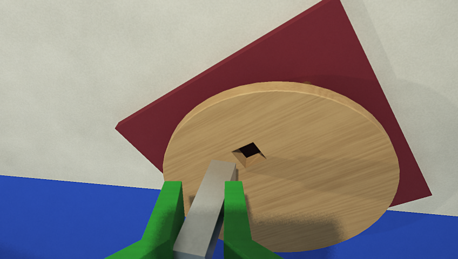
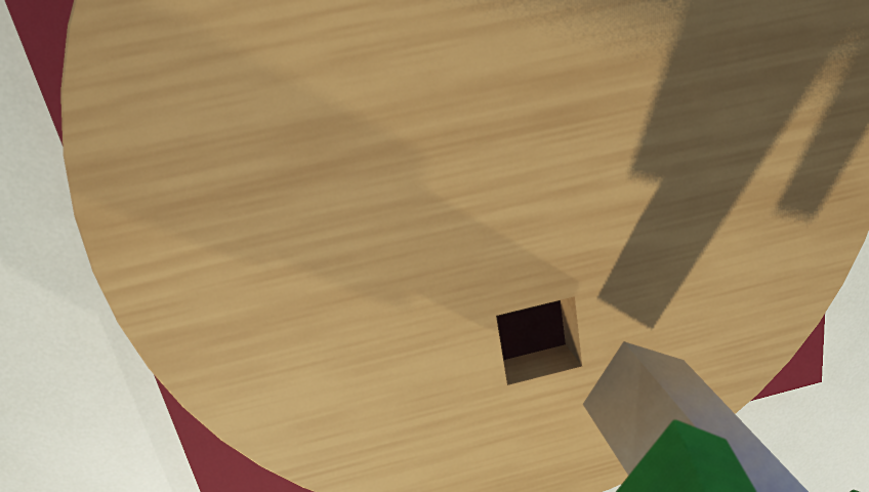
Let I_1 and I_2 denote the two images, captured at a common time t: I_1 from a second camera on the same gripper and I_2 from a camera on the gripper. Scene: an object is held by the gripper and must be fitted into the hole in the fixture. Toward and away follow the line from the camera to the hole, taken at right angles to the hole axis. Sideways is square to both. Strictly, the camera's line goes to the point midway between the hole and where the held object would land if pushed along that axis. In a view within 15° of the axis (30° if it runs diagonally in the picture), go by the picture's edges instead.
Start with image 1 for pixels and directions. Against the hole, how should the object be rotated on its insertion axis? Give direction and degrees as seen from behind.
Anticlockwise 34°
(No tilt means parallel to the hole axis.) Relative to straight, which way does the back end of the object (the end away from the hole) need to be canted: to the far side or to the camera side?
Far side
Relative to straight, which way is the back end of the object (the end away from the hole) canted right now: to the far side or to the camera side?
Camera side
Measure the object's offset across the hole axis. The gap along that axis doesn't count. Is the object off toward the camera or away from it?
away
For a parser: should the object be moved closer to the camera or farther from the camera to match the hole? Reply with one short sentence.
It should be moved closer to the camera.
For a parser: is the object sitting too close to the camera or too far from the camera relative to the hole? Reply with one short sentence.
It is too far from the camera.
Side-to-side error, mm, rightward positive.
-10.7 mm
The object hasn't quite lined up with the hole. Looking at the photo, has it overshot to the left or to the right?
It has overshot to the left.
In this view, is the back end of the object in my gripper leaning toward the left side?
Yes
